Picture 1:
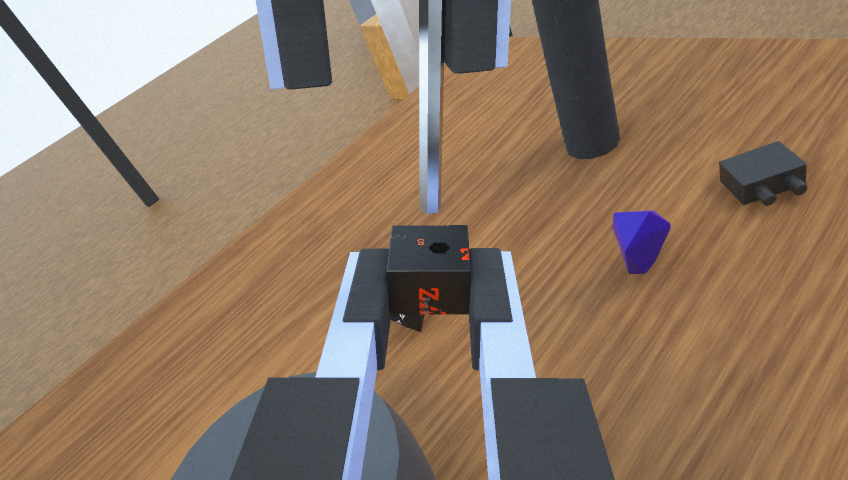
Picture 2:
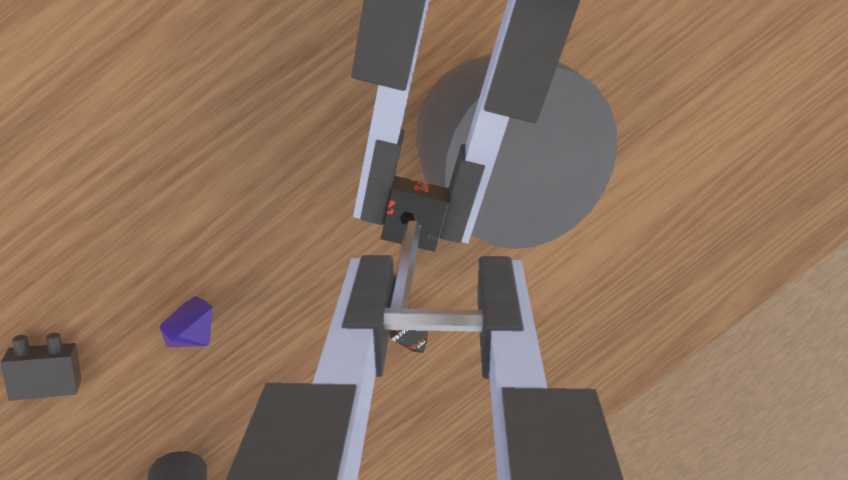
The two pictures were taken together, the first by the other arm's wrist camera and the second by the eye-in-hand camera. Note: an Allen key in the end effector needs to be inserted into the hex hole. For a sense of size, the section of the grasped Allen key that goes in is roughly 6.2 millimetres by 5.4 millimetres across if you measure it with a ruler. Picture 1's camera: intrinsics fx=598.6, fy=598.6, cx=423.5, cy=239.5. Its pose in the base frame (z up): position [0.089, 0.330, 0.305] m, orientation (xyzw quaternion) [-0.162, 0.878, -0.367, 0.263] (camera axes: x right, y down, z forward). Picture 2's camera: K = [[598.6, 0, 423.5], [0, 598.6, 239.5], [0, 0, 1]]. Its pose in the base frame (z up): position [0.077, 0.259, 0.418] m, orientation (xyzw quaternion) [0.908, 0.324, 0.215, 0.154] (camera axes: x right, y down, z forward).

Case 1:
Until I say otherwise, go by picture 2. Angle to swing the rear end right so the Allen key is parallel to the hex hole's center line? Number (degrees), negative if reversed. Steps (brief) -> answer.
Tip at [413, 226]
50 mm back along its center line: [402, 284]
If it were straight, that would be at [405, 290]
The difference has a component of 3.8 px left
At about 3.08 px/mm, that's 3.8 / 3.08 = 1.2 mm
Its rear end leans asin(1.2 / 50) = 1° that way, so its tip points right
Final answer: 1

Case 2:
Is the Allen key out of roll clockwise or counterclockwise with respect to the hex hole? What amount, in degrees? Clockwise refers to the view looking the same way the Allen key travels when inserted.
Counterclockwise, 14°

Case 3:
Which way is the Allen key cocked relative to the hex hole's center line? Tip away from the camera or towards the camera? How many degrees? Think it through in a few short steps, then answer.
If it were straight, the Allen key would be seen about 24° from end-on
It's seen about 22° from end-on
Its rear end leans 24 - 22 = 2° towards the camera, so its tip points away from the camera
Final answer: Away, 2°

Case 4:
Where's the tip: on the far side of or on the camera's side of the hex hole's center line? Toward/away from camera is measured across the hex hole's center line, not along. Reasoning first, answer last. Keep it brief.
Picture 2: tip at [413, 226], hex hole at [407, 218]
Picture 1: tip at [430, 209], hex hole at [439, 247]
Let g be the gap along the axis, d the offset away from picture 2's camera, and s the offset to the right in picture 2
s ≈ 2.9 mm
In picture 2 it looks 3.0 mm out along the axis: 0.4 g + 0.92 d - 0.01 s = 3.0
In picture 1 it looks 11.2 mm out along the axis: 0.81 g + 0.59 d - 0.05 s = 11.2
Solving: g = 17.0 mm, d = -4.1 mm
Final answer: Camera's side
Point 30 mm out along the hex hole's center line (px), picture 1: [438, 161]
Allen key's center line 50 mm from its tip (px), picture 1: [432, 34]
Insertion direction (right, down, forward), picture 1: [0.02, 0.81, 0.58]
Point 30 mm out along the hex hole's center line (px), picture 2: [402, 249]
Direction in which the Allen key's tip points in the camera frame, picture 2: [0.05, -0.39, 0.92]
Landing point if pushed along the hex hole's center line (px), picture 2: [415, 210]
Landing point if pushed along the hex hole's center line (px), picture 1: [431, 256]
